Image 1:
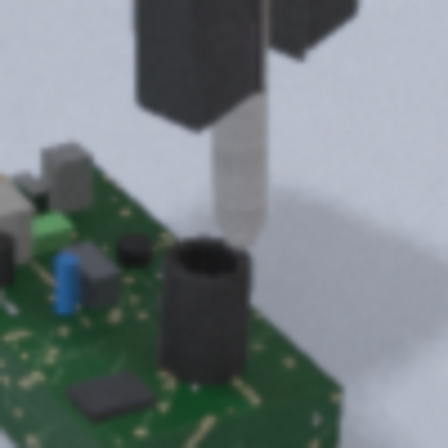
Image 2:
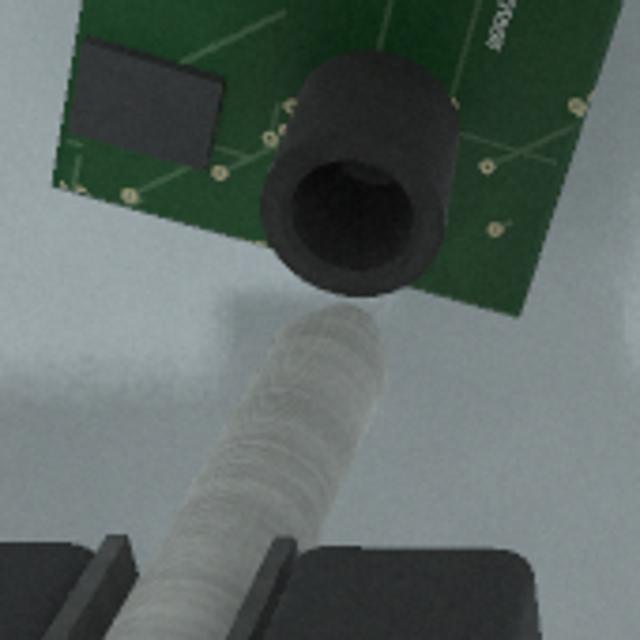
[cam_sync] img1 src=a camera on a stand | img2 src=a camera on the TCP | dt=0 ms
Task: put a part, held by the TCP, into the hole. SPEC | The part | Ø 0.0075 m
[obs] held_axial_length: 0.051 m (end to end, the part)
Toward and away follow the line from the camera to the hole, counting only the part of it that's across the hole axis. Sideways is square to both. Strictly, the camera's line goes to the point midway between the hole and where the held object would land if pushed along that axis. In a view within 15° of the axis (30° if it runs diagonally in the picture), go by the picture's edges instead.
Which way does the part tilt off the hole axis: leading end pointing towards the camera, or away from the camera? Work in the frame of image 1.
away
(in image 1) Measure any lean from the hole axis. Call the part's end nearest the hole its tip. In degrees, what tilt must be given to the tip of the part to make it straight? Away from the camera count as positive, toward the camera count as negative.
-6°
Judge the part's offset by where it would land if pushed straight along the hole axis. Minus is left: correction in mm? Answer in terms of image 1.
-4 mm
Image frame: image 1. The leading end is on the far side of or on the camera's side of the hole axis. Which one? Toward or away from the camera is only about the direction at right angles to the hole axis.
camera's side
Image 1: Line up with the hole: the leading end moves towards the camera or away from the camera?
away
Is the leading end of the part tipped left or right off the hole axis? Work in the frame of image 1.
right
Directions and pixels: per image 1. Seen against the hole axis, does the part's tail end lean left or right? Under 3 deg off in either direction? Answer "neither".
left
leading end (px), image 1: (241, 239)
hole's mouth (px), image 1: (208, 258)
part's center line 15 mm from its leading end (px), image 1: (240, 144)
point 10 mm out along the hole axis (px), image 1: (212, 192)
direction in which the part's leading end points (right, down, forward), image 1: [0.07, 0.85, 0.52]
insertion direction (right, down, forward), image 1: [-0.01, 0.90, 0.43]
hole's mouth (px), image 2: (352, 220)
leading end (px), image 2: (347, 330)
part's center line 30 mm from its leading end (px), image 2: (205, 613)
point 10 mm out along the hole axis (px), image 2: (332, 289)
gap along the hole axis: 5 mm
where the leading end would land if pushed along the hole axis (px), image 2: (356, 292)
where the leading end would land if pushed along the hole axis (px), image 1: (239, 274)
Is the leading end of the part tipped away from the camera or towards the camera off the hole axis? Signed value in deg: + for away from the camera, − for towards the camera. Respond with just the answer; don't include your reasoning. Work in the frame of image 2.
-3
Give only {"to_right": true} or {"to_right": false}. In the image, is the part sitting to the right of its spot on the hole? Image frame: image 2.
{"to_right": true}
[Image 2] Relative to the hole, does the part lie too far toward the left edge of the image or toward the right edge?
It lies too far toward the right edge.
